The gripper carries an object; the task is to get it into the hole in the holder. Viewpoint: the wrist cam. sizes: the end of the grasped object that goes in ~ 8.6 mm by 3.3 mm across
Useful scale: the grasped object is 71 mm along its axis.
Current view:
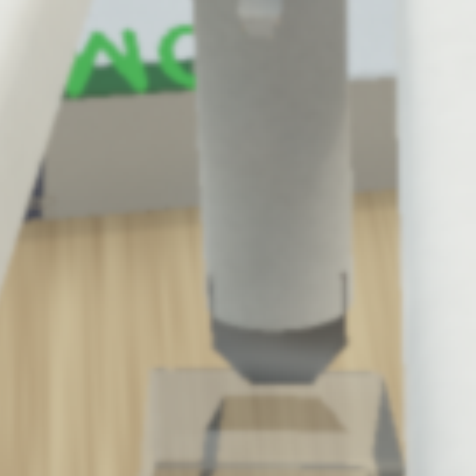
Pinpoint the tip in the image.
(282, 378)
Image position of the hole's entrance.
(274, 413)
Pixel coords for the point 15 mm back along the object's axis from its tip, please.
(275, 173)
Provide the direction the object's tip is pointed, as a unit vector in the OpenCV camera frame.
[0.01, 0.95, 0.31]
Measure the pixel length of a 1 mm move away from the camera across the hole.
9.3
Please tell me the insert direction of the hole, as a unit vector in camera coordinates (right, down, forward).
[-0.12, 0.95, 0.30]
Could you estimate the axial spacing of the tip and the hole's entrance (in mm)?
1.9 mm
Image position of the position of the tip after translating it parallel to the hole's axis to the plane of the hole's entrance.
(279, 403)
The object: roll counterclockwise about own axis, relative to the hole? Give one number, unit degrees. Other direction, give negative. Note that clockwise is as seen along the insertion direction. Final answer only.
-8
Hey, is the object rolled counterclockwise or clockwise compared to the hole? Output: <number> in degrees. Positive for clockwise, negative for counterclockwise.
8
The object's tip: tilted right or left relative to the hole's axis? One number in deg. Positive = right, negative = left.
8
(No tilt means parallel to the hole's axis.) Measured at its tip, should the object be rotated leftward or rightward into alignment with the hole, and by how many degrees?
Leftward, 8°
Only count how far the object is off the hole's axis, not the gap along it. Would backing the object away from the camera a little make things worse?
Yes
